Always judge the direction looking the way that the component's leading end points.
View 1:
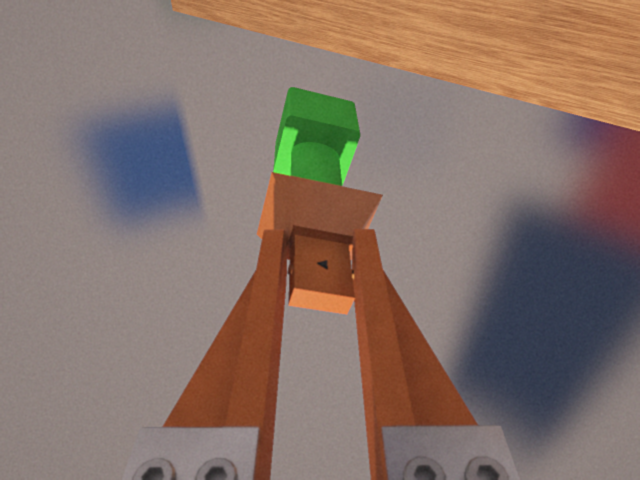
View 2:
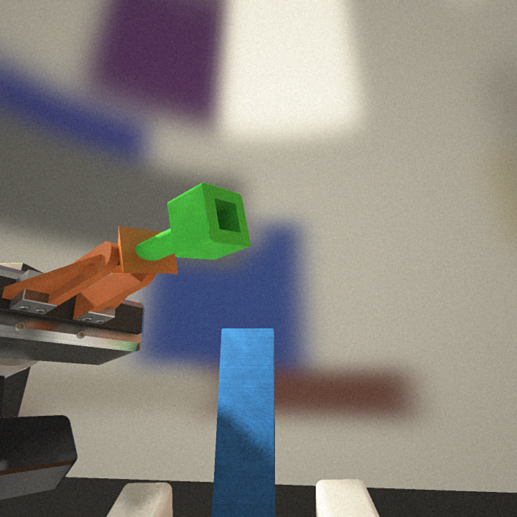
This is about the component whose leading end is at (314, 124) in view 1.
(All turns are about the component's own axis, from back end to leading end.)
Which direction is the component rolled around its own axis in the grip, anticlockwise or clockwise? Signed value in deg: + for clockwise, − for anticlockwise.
15
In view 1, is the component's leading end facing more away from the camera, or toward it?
away
